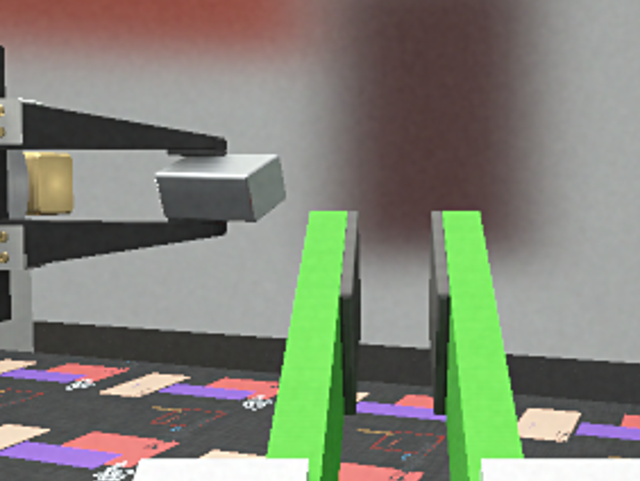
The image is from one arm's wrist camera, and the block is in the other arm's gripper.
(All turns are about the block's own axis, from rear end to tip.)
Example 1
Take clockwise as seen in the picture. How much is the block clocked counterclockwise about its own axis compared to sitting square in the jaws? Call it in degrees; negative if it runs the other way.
20
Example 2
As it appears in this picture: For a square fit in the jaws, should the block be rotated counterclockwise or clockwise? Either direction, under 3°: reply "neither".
Clockwise
